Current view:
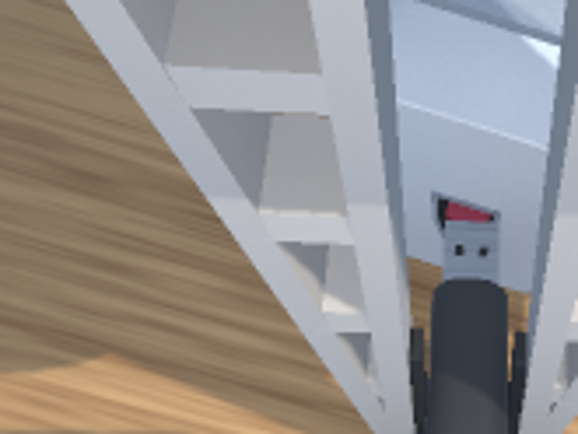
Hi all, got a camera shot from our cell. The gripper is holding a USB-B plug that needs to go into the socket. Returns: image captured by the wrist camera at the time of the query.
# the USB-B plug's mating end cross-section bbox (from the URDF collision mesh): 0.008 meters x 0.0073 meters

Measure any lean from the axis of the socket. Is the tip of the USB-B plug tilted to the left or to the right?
The tip is tilted to the left.
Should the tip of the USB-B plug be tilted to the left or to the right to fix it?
The tip should be tilted to the right.
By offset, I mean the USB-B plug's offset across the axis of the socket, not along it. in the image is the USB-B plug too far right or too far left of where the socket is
too far right
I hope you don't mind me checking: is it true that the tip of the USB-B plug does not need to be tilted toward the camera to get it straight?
No
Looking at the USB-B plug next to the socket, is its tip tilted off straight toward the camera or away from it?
Its tip is tilted off away from the camera.
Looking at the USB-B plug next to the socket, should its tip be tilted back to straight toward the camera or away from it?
Its tip should be tilted back toward the camera.
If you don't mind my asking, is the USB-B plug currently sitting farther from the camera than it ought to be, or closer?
closer
